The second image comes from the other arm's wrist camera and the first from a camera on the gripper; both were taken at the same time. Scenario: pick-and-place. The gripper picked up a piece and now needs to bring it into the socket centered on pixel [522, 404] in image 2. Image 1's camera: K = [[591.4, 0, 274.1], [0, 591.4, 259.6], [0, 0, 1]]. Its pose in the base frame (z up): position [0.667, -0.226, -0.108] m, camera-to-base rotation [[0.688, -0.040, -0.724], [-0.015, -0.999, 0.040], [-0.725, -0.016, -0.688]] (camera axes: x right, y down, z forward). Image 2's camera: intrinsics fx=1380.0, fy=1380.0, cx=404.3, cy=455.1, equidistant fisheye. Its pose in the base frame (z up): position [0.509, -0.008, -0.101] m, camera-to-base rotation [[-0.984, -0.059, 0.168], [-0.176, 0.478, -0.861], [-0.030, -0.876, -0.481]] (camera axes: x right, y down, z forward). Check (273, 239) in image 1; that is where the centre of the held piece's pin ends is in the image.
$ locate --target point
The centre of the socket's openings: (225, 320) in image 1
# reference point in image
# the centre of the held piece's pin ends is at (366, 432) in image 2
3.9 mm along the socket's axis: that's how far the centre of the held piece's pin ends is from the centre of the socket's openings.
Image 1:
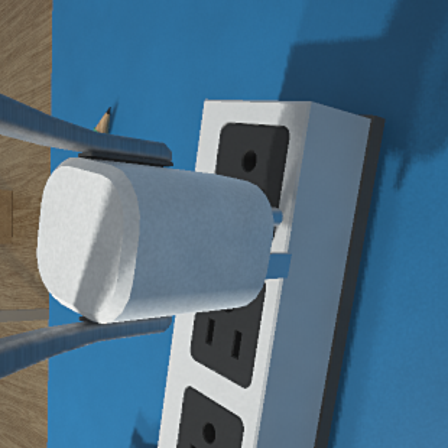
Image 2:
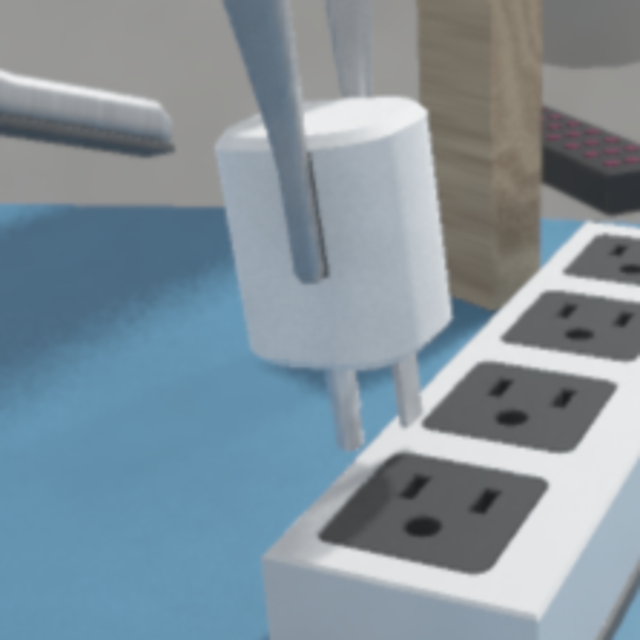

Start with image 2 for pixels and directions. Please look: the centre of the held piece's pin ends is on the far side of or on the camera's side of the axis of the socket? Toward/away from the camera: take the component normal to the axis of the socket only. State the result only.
camera's side

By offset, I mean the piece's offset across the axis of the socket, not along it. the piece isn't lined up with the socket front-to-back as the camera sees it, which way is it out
forward, toward the camera

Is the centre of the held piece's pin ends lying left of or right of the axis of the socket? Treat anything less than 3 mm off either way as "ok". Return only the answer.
left

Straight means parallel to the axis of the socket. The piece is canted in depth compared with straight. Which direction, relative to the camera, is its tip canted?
Toward the camera

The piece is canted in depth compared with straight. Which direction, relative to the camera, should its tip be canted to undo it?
Away from the camera

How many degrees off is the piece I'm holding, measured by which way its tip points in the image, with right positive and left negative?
6°

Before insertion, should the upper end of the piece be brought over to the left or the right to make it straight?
right

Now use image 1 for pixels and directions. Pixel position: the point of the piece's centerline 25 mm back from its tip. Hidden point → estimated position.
(201, 239)

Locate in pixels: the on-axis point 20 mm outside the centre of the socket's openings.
(166, 324)

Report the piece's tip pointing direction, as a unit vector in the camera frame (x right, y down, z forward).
[0.65, -0.02, 0.76]

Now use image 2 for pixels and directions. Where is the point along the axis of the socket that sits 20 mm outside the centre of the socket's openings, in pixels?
(522, 304)

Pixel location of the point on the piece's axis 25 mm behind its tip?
(346, 296)

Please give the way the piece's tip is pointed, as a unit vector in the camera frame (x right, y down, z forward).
[0.13, 0.90, 0.42]

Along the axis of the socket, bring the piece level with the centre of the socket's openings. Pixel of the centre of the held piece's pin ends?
(367, 452)

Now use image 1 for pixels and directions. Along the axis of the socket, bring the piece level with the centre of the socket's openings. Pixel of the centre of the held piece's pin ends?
(284, 240)

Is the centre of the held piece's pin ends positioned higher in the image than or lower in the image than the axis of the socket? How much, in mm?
22.0 mm higher

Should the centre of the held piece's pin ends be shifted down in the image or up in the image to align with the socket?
down
